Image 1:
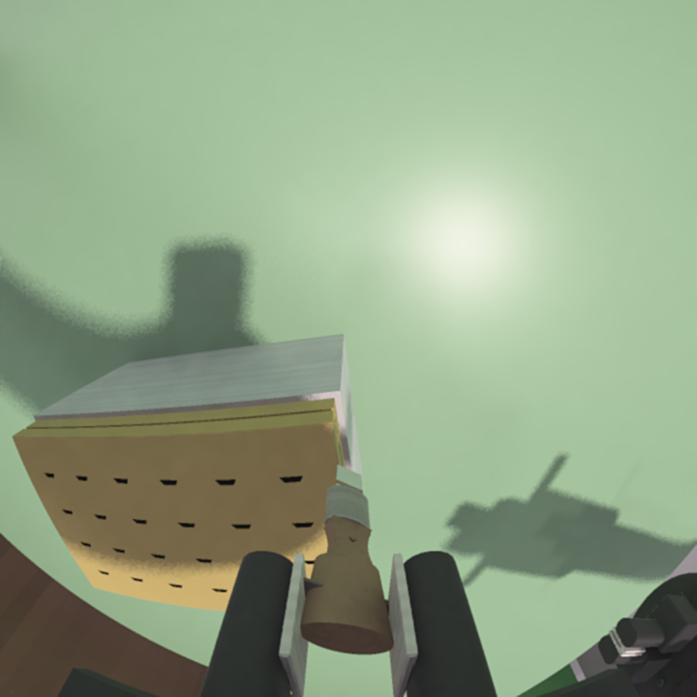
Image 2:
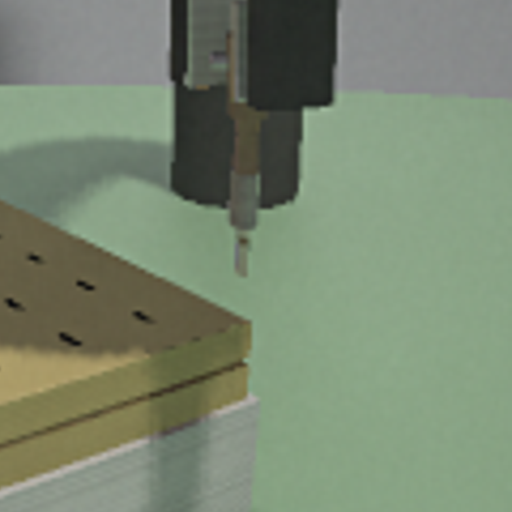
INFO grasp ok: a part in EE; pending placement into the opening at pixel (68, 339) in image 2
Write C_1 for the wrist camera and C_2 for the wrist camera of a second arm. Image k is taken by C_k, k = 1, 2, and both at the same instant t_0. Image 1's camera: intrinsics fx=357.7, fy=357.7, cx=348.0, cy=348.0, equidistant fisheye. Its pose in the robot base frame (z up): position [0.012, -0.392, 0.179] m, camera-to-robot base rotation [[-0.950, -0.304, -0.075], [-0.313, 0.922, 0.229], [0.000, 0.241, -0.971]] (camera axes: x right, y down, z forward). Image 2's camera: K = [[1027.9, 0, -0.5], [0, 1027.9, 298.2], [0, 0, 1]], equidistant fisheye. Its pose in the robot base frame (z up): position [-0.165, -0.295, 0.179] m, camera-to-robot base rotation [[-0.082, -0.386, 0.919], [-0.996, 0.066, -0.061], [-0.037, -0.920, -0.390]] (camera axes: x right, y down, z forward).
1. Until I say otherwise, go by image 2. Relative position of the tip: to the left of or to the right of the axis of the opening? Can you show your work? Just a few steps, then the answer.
Tip at [240, 271], opening at [68, 339]
Gap along the axis ≈ 12.7 mm
Pushed straight in, it lands at [236, 335]
Its miss has a component of 168.4 px to the right
Scale that way ≈ 5.48 px/mm
Offset = 168.4 / 5.48 = 30.7 mm
Answer: right
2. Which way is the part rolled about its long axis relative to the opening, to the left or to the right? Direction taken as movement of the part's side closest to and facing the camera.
left
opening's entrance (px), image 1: [303, 525]
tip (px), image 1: [348, 472]
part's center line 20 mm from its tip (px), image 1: [347, 533]
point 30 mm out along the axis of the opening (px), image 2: [66, 180]
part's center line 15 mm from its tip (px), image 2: [244, 190]
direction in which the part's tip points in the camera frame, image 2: [0.04, 0.92, 0.39]
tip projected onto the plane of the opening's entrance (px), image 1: [348, 445]
